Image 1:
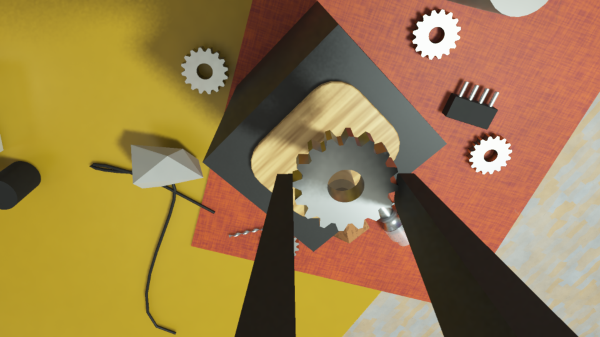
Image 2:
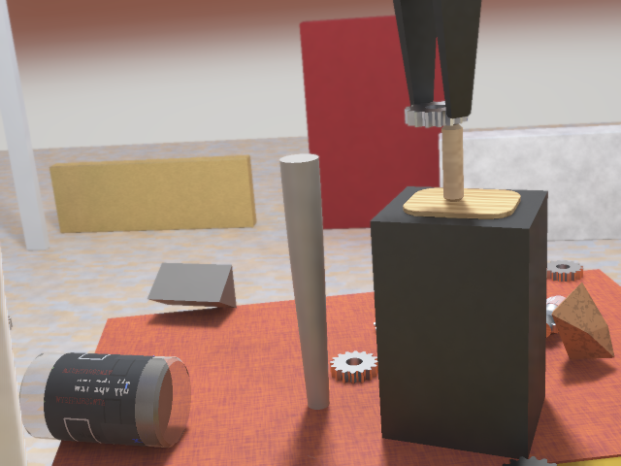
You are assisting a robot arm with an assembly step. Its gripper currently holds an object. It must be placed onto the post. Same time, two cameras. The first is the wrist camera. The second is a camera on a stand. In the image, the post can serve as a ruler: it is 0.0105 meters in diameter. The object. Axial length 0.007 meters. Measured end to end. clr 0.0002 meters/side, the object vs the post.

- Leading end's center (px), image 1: (342, 175)
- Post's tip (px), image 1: (341, 196)
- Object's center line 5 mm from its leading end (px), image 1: (344, 182)
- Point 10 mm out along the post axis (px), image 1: (345, 213)
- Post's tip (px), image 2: (452, 124)
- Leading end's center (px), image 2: (436, 121)
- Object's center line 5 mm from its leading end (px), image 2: (436, 111)
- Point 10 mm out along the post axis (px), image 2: (451, 104)
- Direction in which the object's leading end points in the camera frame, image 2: [0.09, 0.95, 0.31]
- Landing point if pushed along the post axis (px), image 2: (436, 126)
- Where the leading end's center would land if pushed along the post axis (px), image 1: (341, 171)
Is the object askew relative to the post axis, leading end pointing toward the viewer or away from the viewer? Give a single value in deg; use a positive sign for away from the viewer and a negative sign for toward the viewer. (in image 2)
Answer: 0.4
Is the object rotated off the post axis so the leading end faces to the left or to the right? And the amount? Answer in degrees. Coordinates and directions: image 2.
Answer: Right, 0.6 degrees
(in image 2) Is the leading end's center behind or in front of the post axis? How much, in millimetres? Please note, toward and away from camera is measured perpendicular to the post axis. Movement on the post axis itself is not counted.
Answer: In front, 4.9 mm
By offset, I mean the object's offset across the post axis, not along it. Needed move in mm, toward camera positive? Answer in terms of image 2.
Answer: -4.9 mm
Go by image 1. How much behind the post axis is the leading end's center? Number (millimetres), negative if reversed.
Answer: -8.8
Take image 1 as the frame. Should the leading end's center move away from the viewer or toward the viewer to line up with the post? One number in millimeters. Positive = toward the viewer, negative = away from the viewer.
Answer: -8.8
